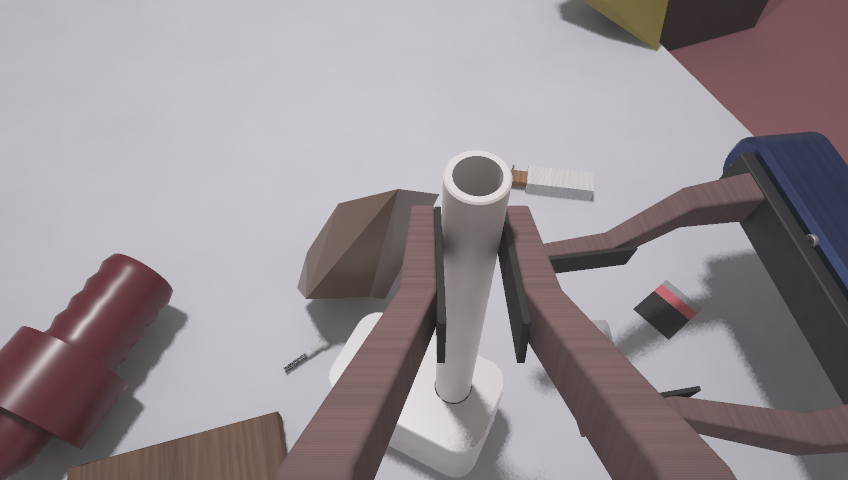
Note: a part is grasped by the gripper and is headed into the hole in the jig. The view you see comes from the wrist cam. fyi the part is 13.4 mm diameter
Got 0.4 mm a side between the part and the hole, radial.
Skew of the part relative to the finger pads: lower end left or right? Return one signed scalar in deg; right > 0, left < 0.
0

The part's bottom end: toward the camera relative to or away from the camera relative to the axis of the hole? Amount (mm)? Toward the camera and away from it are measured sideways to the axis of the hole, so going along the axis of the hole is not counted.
0.0 mm

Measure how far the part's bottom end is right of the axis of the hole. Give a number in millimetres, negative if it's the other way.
-0.1

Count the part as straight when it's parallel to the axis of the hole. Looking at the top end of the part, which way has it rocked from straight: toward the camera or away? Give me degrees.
Toward the camera, 3°

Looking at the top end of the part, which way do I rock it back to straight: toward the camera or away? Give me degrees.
Away from the camera, 3°

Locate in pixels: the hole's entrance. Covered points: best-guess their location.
(453, 385)

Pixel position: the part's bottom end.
(453, 385)

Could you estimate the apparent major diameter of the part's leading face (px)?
35 px

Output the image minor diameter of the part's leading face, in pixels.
34 px

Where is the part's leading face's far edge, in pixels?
(454, 368)

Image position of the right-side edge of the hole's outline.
(471, 388)

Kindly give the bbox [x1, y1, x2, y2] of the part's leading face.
[435, 368, 470, 402]

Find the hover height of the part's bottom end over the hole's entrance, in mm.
0.4 mm

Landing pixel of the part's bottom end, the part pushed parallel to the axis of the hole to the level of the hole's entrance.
(452, 385)

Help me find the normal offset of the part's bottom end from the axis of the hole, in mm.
0.1 mm
